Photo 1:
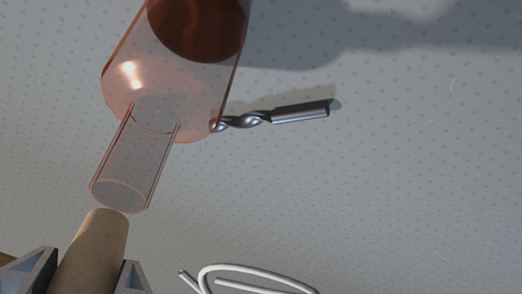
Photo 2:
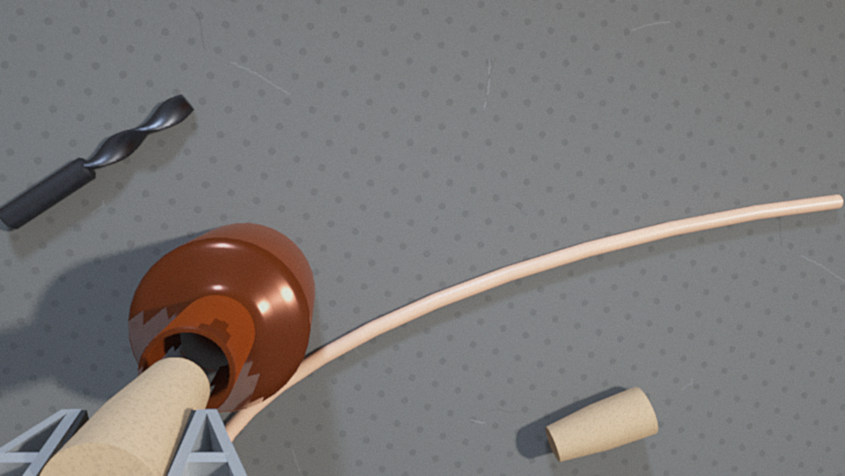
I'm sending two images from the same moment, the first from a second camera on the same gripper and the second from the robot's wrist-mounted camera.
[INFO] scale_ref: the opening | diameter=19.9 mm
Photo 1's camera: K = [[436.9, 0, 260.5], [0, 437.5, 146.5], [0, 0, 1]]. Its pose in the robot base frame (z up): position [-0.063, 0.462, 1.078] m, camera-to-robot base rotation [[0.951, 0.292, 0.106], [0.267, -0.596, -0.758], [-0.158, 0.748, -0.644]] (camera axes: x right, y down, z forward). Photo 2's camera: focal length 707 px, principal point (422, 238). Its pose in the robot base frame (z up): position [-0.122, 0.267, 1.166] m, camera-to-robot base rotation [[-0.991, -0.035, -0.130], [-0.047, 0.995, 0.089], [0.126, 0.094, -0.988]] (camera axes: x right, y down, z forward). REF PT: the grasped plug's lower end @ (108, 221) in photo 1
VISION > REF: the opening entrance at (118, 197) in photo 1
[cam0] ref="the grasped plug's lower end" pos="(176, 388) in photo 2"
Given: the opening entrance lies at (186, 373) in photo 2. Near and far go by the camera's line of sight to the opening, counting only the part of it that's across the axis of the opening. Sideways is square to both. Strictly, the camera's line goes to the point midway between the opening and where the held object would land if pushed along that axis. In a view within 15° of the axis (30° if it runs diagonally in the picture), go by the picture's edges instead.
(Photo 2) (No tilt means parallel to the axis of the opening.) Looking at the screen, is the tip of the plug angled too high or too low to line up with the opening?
Too high

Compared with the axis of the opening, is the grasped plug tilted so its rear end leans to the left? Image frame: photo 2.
yes

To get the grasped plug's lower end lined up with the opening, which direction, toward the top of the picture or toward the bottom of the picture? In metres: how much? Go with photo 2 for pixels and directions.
0.0004 m up

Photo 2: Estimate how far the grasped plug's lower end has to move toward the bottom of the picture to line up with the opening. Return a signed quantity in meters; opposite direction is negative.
-0.0004

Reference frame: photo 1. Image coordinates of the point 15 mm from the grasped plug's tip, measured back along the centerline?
(94, 258)

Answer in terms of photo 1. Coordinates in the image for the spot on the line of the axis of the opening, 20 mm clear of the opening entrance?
(96, 246)

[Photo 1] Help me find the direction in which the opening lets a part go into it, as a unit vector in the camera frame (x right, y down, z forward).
[0.16, -0.75, 0.64]

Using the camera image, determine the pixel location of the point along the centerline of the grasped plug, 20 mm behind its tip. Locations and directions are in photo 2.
(144, 433)

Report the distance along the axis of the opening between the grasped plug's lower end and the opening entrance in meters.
0.0102 m

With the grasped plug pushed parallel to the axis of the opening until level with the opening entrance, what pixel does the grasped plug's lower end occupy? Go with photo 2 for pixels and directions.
(185, 375)

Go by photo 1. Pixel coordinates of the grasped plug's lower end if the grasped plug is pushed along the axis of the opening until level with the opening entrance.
(119, 197)
